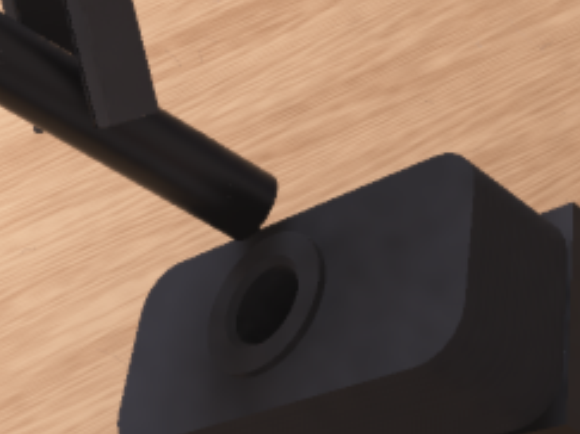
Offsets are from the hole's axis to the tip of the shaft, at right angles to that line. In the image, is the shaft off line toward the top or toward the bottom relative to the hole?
Toward the top
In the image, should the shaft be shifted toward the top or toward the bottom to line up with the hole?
Toward the bottom
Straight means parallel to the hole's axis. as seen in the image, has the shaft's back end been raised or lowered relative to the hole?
it's been lowered.
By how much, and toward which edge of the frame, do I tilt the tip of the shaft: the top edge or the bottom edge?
3° toward the bottom edge
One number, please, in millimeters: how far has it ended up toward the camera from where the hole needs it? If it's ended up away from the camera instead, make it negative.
-20.7 mm
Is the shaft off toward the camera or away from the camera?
away from the camera
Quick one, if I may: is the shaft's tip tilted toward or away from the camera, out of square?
Toward
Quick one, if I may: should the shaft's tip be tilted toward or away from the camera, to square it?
Away
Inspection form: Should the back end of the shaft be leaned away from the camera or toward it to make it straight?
The back end should be leaned 5° toward the camera.
